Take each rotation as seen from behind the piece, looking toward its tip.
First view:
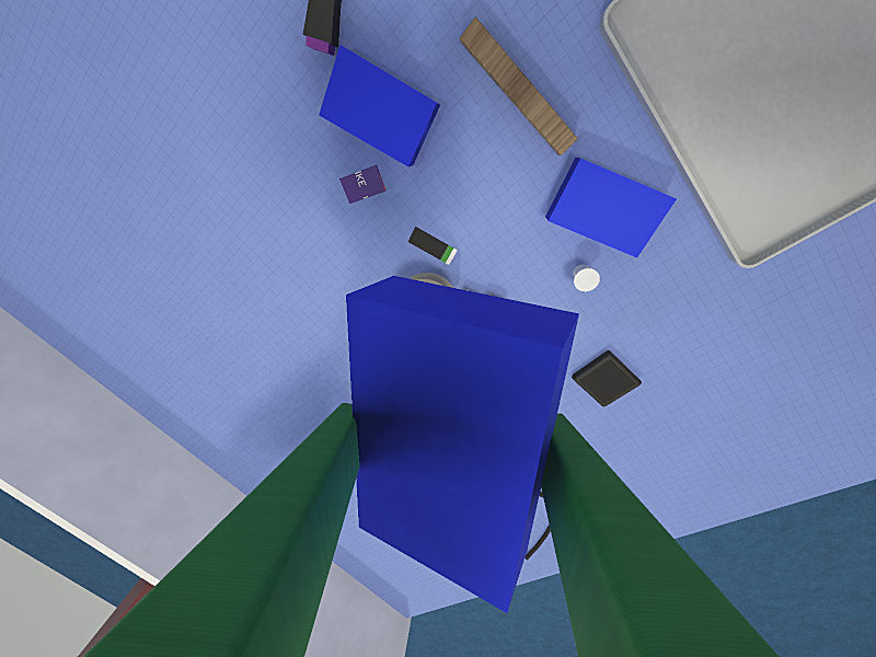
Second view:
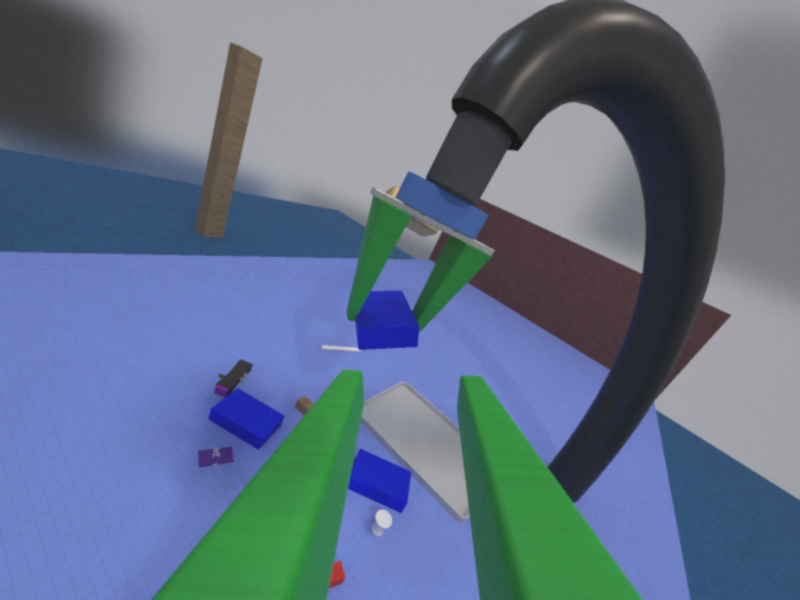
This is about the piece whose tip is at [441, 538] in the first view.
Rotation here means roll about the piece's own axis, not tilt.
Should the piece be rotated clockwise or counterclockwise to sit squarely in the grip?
Counterclockwise
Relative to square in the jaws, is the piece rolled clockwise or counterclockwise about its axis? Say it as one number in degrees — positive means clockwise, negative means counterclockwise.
25
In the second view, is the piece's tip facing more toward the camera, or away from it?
Toward
